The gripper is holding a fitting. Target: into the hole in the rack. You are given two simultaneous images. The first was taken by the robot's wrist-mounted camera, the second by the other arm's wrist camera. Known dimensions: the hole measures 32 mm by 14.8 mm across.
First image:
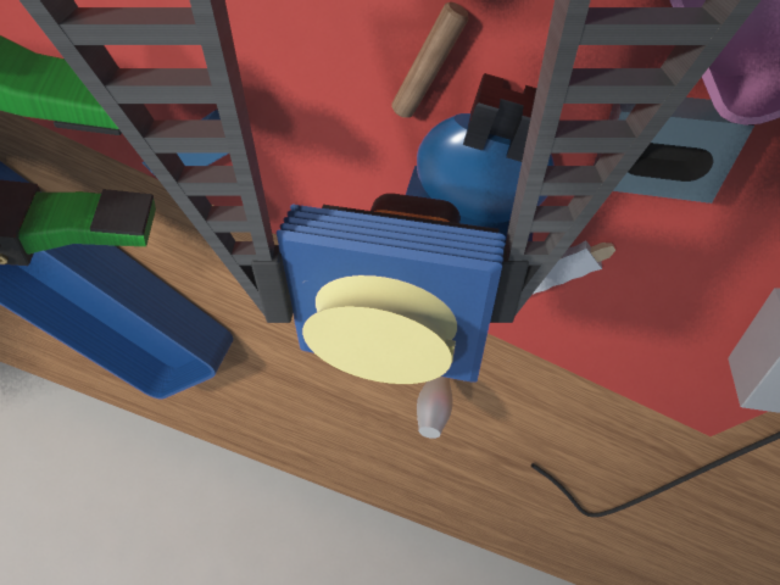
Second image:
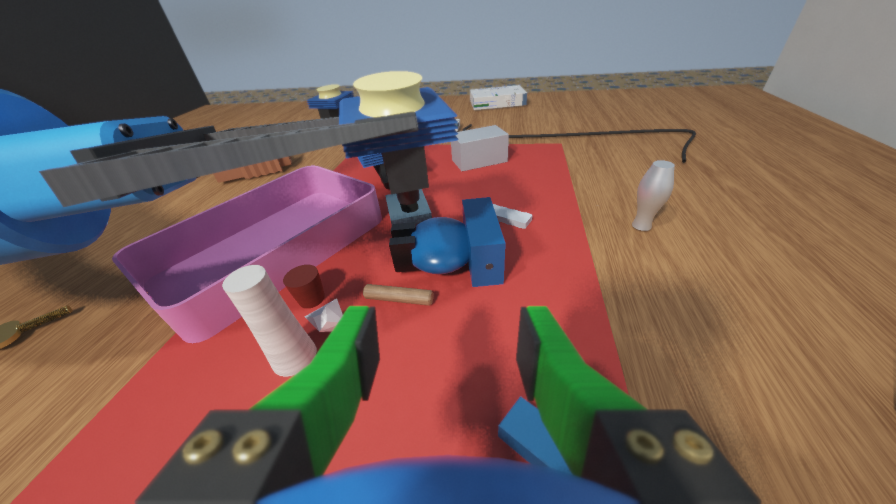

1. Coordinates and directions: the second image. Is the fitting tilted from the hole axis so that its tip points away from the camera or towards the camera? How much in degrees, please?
0 degrees
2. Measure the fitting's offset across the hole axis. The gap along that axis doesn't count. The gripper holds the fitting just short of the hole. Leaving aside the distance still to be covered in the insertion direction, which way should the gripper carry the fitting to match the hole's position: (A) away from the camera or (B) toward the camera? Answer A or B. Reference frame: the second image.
A
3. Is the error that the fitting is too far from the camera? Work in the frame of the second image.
No
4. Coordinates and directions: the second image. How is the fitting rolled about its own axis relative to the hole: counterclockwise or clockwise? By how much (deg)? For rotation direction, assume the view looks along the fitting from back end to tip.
0 degrees
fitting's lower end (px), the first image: (416, 210)
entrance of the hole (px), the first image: (666, 162)
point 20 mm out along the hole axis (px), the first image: (674, 193)
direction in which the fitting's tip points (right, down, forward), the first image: [0.22, -0.72, 0.66]
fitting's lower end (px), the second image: (406, 192)
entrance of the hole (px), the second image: (408, 203)
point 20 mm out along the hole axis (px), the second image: (405, 182)
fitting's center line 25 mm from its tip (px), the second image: (399, 149)
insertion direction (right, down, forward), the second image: [0.07, 0.78, 0.63]
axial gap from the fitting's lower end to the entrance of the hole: 56.3 mm
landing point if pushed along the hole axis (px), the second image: (419, 267)
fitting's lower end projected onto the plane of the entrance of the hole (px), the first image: (442, 123)
